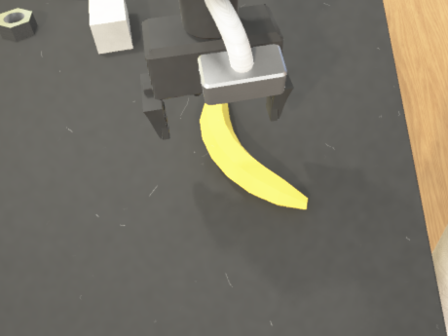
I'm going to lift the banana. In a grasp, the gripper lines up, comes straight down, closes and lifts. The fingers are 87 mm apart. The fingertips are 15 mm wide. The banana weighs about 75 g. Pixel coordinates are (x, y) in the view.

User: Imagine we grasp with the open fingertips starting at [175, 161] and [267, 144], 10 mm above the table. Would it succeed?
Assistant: Yes.
